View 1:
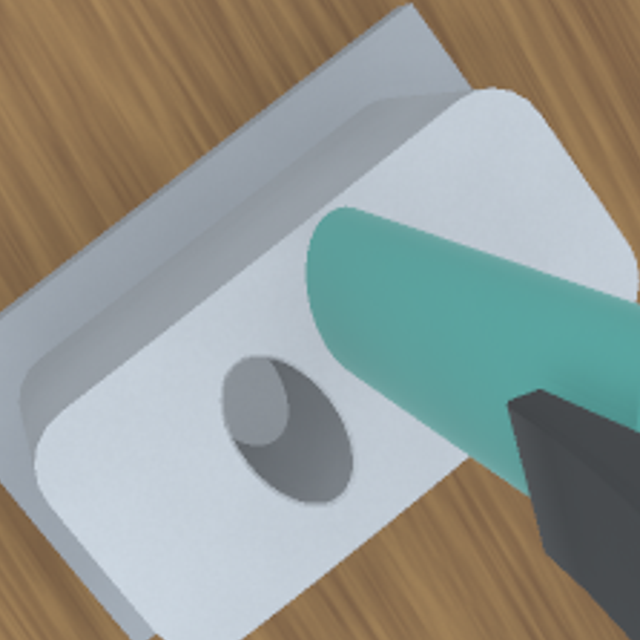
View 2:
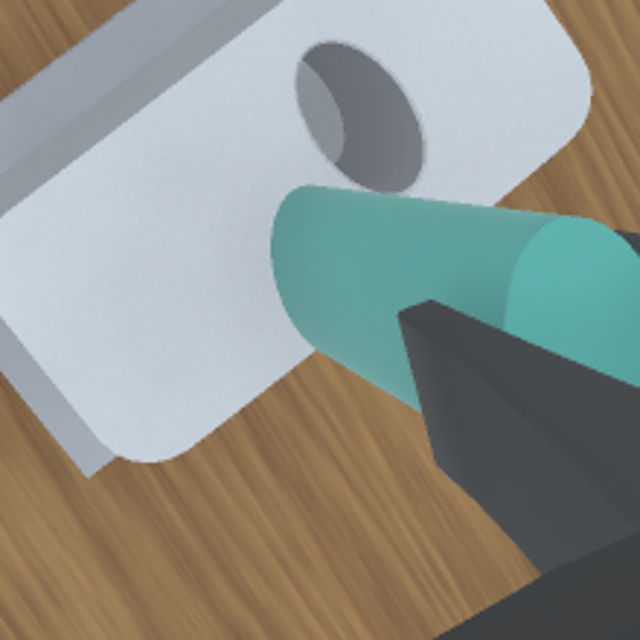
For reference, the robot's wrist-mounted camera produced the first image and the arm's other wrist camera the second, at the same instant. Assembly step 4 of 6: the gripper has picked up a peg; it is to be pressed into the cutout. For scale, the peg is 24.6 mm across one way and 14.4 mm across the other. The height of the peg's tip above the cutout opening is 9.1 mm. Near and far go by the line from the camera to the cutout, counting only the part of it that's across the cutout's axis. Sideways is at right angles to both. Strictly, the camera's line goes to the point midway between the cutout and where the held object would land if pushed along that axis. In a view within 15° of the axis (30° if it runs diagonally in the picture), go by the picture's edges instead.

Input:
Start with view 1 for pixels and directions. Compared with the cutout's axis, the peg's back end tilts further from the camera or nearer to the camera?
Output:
Further
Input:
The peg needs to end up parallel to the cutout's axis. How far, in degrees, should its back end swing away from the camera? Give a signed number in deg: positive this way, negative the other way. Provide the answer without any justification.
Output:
-4
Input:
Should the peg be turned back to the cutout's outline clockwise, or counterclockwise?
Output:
counterclockwise
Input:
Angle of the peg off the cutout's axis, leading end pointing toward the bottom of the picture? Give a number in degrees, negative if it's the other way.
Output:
-2
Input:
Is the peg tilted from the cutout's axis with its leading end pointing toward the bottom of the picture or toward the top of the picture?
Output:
Up
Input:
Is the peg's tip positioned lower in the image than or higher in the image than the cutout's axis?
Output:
Higher
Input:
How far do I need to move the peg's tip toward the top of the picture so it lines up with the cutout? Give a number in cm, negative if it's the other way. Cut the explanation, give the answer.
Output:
-2.14
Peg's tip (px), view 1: (359, 294)
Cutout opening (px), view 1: (289, 432)
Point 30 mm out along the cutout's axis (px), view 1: (344, 478)
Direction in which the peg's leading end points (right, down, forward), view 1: [-0.22, -0.06, 0.97]
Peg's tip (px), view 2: (326, 271)
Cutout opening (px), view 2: (362, 118)
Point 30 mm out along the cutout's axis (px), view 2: (431, 128)
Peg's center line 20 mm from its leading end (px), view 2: (362, 285)
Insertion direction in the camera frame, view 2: [-0.13, 0.00, 0.99]
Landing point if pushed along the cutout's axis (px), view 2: (309, 262)
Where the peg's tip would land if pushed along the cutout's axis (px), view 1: (342, 287)
